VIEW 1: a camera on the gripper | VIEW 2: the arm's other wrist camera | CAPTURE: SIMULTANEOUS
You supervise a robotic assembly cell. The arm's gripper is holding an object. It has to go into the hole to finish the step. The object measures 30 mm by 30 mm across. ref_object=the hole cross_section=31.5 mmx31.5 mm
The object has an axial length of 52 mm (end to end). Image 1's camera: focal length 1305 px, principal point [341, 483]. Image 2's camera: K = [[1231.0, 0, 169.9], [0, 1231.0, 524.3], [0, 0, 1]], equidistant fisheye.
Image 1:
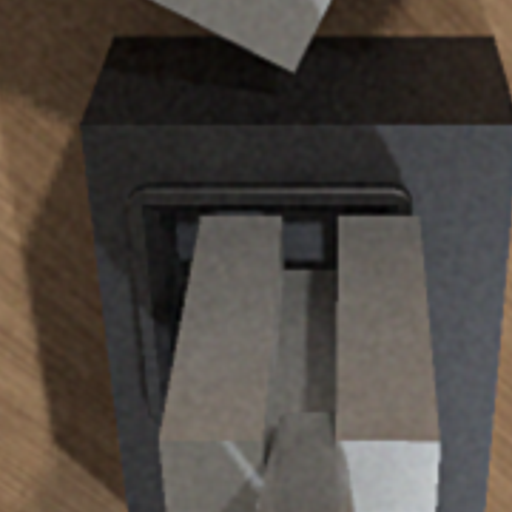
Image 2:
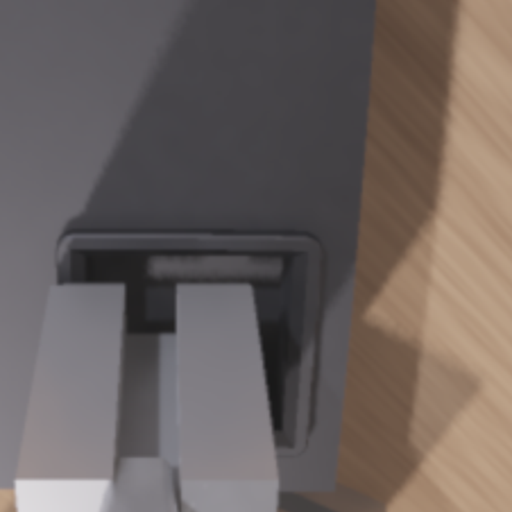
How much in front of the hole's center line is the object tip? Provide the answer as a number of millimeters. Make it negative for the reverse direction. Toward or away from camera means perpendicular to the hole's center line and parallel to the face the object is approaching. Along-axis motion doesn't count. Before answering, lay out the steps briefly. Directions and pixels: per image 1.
Image 1: leading end at [311, 310], hole at [273, 316]
Image 2: leading end at [151, 371], hole at [187, 352]
Let g be the gap along the axis, d the offset away from image 1's camera, and s the offset to the right in image 1
s ≈ 5.5 mm
In image 1 it looks -1.3 mm out along the axis: 0.51 g + 0.86 d - 0.02 s = -1.3
In image 2 it looks 2.9 mm out along the axis: 0.5 g - 0.87 d - 0.07 s = 2.9
Solving: g = 2.0 mm, d = -2.6 mm
So: 2.6
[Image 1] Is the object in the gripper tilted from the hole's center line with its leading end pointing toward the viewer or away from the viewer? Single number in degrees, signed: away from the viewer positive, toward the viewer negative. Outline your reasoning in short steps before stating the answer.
Leading end at [311, 310]
20 mm back along its center line: [308, 388]
If it were straight, that would be at [310, 386]
The difference has a component of 2.3 px away from the viewer
At about 6.3 px/mm, that's 2.3 / 6.3 = 0.4 mm
Its back end leans asin(0.4 / 20) = 1° that way, so its leading end points toward the viewer
So: -1
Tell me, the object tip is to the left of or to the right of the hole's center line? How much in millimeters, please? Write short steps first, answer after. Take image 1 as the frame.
Leading end at [311, 310], hole at [273, 316]
Gap along the axis ≈ 2.0 mm
Pushed straight in, it lands at [311, 303]
Its miss has a component of 37.7 px to the right
Scale that way ≈ 6.83 px/mm
Offset = 37.7 / 6.83 = 5.5 mm
So: Right, 5.5 mm
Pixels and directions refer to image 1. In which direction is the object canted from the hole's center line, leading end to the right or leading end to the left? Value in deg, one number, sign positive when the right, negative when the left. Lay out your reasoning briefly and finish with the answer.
Leading end at [311, 310]
20 mm back along its center line: [308, 388]
If it were straight, that would be at [310, 386]
The difference has a component of 1.6 px to the left
At about 7.54 px/mm, that's 1.6 / 7.54 = 0.2 mm
Its back end leans asin(0.2 / 20) = 1° that way, so its leading end points to the right
So: 1
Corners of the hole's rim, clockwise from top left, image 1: [157, 218], [382, 218], [378, 405], [174, 405]
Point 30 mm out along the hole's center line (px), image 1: [265, 435]
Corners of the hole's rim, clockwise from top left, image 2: [83, 261], [294, 262], [283, 437], [90, 436]
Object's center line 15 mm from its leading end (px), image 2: [150, 422]
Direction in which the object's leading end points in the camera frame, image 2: [0.00, -0.60, 0.80]
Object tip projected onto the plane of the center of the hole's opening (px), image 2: [151, 364]
